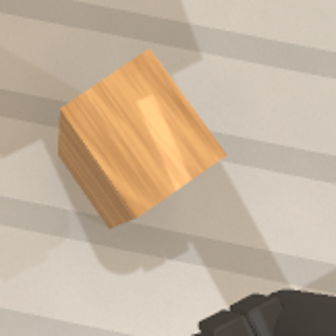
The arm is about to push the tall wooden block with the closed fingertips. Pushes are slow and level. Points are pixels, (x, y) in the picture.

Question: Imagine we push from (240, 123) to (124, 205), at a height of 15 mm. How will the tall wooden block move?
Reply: It slides, and turns clockwise by about 75° (seen from above).
